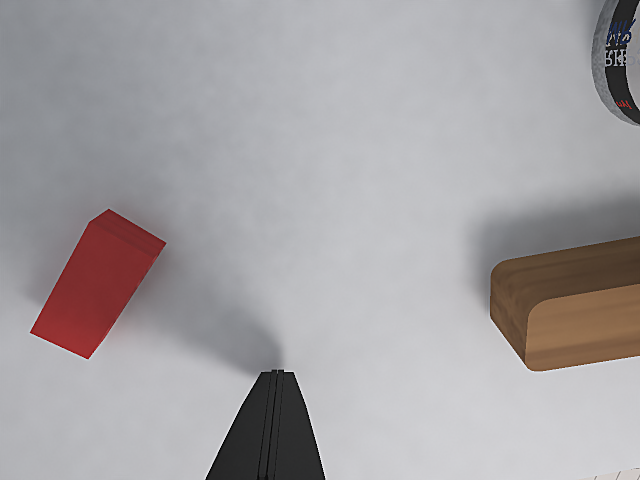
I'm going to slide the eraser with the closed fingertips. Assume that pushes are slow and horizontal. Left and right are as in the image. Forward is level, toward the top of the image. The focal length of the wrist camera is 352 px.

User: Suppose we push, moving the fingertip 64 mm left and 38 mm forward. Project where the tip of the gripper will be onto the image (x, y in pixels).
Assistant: (84, 305)

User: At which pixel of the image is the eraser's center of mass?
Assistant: (97, 287)

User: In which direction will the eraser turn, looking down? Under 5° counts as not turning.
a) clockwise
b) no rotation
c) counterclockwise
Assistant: a
